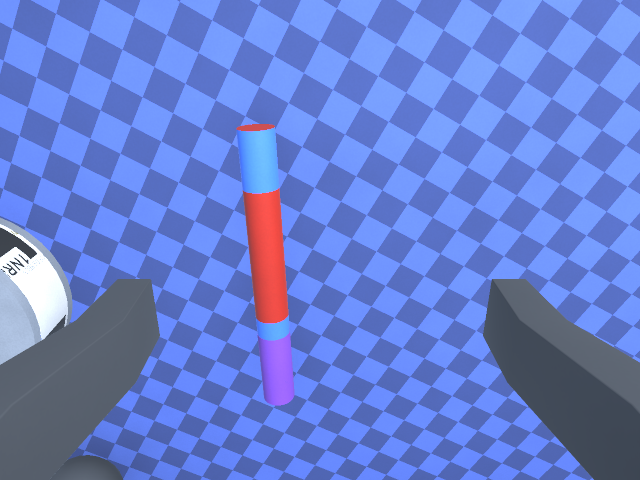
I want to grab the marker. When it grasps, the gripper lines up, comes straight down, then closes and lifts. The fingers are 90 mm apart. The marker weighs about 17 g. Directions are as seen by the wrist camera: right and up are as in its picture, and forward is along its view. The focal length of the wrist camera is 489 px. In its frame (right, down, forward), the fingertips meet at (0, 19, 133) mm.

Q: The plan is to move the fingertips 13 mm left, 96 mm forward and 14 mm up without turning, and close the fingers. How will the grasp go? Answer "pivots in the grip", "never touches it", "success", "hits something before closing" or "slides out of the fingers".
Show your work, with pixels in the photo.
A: Open fingertips: (196, 248) and (388, 248)
Their height above the table: 4 mm
Way in: clear.
The fingers overlap it by 12 mm from their tips.
Width at the pads: 17 mm
Once gripped, the pads press on it head-on.
Weight: about 17 g
Center of mass: (268, 278), 13 mm horizontally from the middle of where it's gripped
The pads can hold that.
Answer: success

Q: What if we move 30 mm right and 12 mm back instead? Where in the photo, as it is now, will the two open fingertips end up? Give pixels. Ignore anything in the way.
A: (259, 315) and (624, 315)

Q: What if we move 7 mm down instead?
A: (155, 335) and (487, 335)

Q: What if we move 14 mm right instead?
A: (205, 308) and (536, 308)

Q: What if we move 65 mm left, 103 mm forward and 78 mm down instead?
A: (93, 441) and (279, 441)
